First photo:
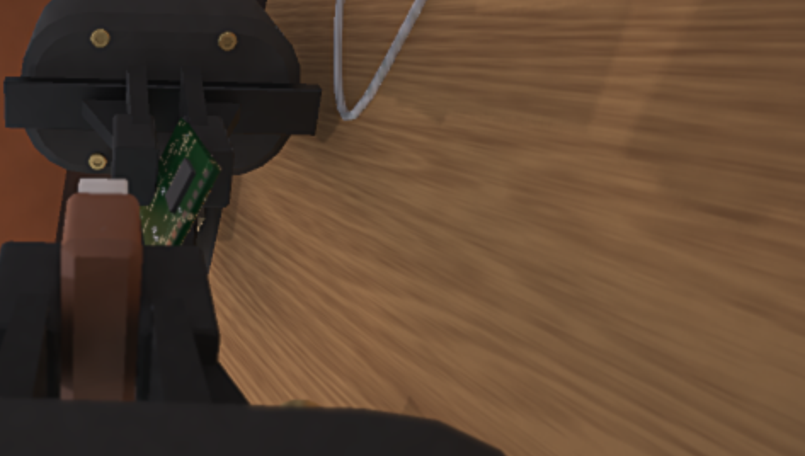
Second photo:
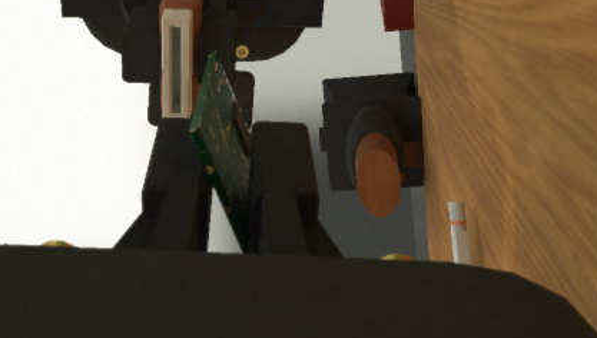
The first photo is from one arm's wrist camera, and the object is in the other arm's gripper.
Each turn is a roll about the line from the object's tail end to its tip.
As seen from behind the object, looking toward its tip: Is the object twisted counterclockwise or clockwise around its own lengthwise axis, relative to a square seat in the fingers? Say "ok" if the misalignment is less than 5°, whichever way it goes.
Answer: Counterclockwise
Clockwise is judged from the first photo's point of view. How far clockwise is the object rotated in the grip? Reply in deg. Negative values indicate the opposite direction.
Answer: 24
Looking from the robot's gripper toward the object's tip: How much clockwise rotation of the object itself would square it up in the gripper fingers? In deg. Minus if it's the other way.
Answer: 24
